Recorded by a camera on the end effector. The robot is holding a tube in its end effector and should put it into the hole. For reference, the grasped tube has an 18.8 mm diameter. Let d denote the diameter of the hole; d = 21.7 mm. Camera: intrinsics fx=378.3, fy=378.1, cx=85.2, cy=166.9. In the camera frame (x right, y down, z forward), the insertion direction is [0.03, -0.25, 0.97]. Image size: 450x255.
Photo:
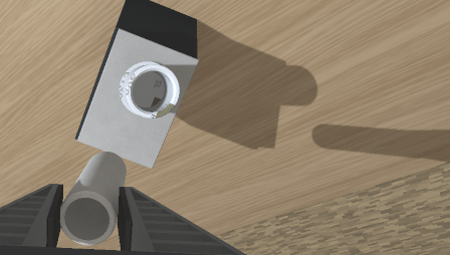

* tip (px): (106, 170)
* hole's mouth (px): (153, 91)
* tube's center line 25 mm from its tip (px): (99, 186)
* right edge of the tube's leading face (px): (126, 171)
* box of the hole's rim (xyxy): [132, 70, 173, 112]
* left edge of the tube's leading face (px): (86, 170)
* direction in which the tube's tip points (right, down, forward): [0.16, -0.25, 0.95]
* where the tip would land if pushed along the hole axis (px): (104, 156)

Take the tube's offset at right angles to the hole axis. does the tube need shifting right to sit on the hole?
yes

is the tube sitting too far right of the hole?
no

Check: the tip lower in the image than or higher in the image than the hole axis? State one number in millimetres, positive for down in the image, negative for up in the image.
35

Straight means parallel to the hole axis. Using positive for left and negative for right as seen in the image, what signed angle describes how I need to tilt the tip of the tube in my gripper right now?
7°

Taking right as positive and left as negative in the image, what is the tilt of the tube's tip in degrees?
7°
